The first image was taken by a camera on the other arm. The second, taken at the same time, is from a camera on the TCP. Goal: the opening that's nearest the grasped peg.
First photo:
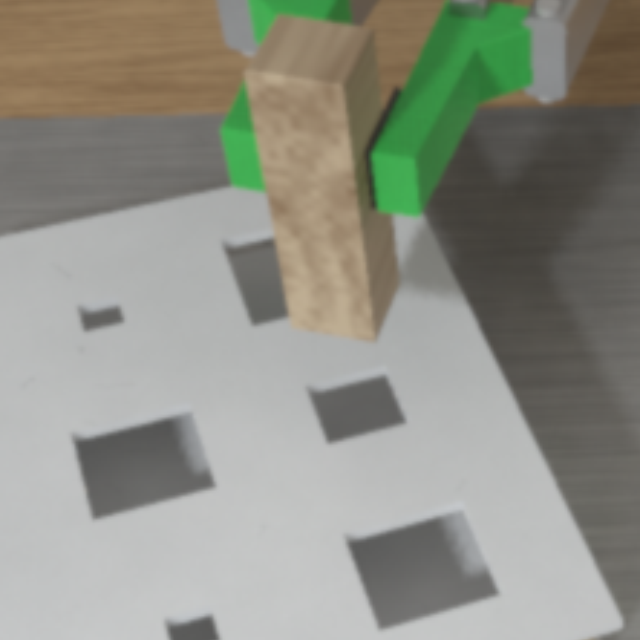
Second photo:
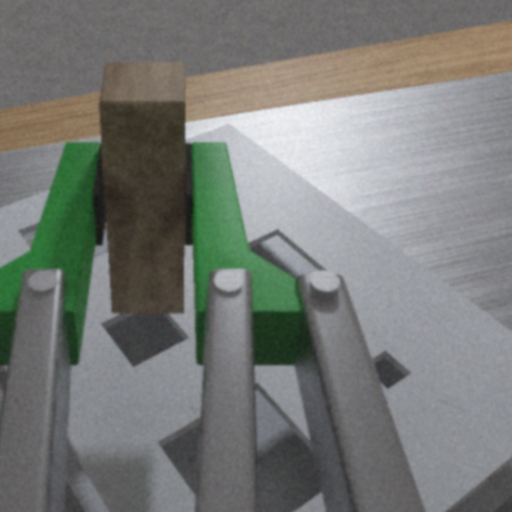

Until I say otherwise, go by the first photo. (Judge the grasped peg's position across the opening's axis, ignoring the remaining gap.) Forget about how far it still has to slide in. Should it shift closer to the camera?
Yes
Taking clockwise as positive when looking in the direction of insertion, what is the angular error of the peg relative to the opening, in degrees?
33°
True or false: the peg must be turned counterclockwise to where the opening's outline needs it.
True
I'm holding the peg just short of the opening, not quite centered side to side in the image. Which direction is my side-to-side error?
Rightward.
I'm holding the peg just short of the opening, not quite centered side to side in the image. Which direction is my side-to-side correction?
Leftward.
